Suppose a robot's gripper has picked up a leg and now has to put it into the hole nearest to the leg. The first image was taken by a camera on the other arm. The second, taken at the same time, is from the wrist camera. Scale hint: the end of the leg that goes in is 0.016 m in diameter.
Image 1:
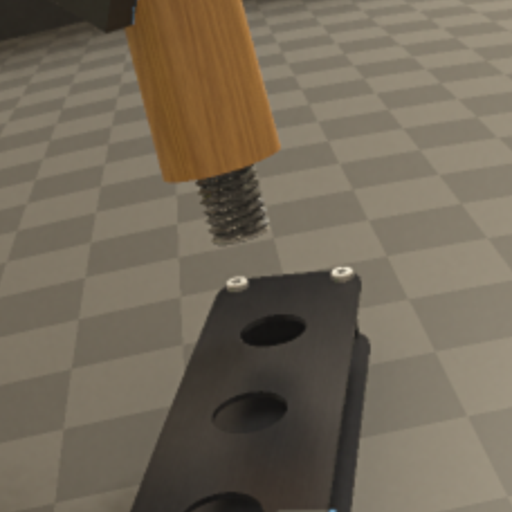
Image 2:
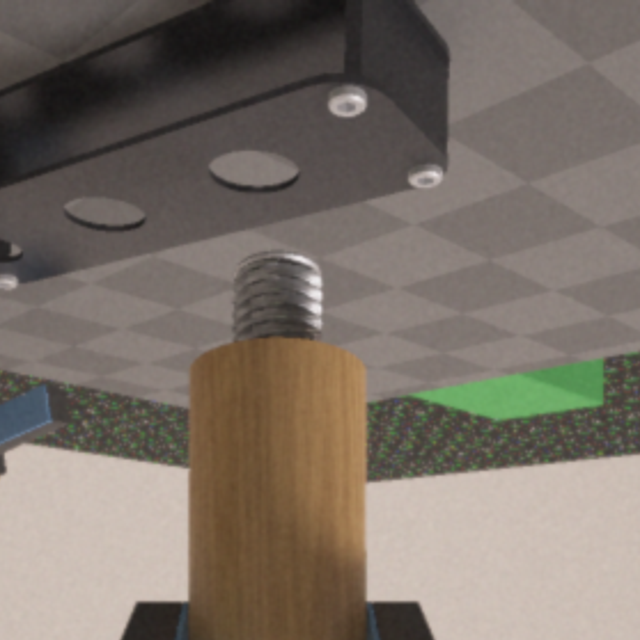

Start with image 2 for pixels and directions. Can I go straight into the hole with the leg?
Not yet. Tilt the leg's back end 8° to the far side, pivoting on its tip. Move the leg 5 mm left and 11 mm to the far side. Then guide it straight in.
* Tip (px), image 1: [241, 235]
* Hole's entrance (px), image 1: [273, 330]
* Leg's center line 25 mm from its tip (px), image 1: [216, 141]
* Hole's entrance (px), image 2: [254, 173]
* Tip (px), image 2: [277, 271]
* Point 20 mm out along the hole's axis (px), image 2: [250, 276]
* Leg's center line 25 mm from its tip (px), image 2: [277, 405]
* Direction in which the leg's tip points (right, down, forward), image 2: [0.00, -0.98, 0.21]
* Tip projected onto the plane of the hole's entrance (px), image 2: [281, 146]
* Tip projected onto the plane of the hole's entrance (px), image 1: [256, 314]
